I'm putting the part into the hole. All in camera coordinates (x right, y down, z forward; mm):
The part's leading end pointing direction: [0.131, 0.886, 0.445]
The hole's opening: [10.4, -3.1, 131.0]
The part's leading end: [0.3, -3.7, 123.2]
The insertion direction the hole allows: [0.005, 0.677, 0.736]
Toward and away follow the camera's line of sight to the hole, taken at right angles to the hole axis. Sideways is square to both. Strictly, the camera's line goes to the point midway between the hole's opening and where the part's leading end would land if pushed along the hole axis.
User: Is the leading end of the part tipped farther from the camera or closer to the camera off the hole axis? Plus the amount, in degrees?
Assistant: closer, 20°

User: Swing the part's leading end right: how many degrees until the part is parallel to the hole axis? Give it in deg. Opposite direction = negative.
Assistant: -8

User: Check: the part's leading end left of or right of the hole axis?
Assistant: left

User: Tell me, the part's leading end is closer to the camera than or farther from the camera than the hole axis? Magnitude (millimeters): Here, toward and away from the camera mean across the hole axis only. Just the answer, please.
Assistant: closer, 5.4 mm
